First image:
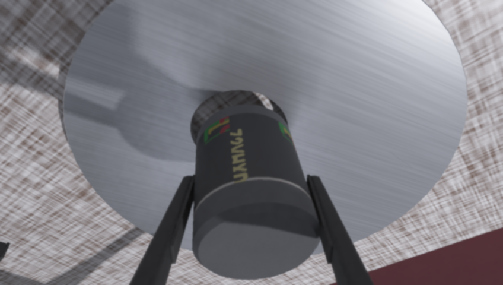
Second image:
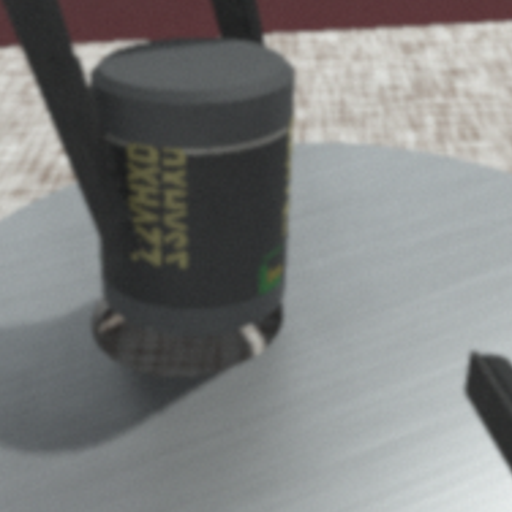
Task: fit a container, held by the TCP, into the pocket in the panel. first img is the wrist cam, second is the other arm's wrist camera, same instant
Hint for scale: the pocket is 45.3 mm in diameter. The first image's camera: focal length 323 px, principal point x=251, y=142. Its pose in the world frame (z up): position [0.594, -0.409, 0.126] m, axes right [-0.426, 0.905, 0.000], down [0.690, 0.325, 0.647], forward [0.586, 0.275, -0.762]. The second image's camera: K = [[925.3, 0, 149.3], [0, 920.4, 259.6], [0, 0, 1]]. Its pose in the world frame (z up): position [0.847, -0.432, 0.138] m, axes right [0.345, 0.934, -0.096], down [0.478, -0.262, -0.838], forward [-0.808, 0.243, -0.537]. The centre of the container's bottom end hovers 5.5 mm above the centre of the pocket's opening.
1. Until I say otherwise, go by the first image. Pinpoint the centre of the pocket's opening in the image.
x=239, y=132
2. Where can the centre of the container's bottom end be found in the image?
x=243, y=141
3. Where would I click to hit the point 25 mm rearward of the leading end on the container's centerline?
x=249, y=181
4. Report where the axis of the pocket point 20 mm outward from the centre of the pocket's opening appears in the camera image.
x=238, y=162
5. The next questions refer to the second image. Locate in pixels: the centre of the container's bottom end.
x=193, y=292
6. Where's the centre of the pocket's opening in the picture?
x=186, y=314
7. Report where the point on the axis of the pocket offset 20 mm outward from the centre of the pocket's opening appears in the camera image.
x=179, y=242
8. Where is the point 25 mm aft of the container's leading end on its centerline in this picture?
x=192, y=194
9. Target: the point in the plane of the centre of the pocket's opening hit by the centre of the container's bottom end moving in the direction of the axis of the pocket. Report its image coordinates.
x=194, y=311
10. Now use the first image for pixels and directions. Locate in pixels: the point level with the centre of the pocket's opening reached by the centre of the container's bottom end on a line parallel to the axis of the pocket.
x=243, y=133
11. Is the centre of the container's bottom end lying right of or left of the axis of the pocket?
right
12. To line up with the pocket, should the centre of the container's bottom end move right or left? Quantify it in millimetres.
2.1 mm left
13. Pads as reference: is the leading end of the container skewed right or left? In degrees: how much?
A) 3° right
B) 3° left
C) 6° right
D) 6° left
D
